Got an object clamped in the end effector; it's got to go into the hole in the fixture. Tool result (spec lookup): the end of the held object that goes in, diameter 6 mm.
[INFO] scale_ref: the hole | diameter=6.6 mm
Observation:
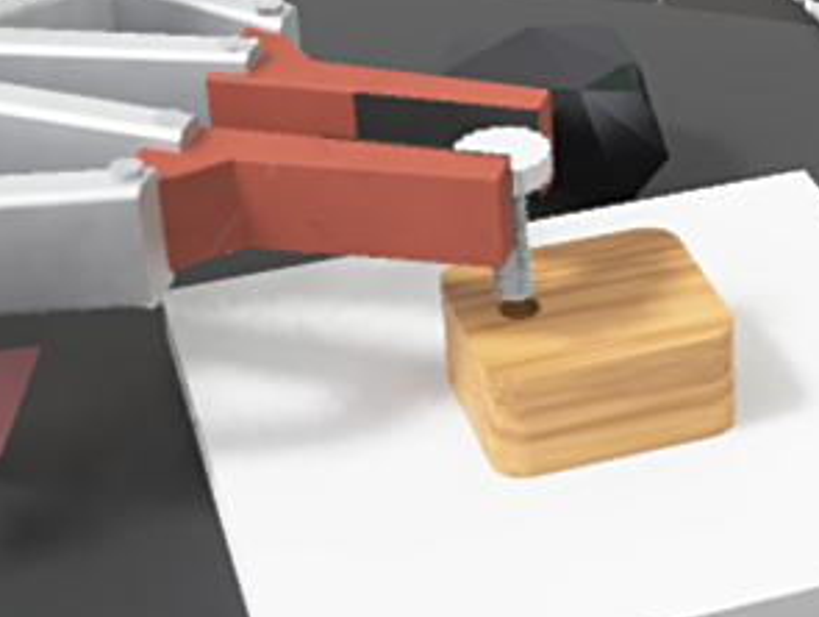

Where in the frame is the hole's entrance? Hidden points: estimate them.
(519,308)
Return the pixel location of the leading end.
(514,291)
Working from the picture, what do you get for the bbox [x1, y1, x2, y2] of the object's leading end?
[495, 281, 533, 301]
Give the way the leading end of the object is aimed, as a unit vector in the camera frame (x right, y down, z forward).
[0.03, 0.86, 0.51]
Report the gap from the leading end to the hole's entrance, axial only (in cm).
0.29 cm
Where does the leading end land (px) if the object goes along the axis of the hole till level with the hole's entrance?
(515,307)
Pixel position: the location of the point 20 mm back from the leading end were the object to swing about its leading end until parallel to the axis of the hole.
(506,176)
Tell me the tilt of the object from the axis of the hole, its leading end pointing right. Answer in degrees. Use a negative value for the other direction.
1
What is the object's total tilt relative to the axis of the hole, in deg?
1°
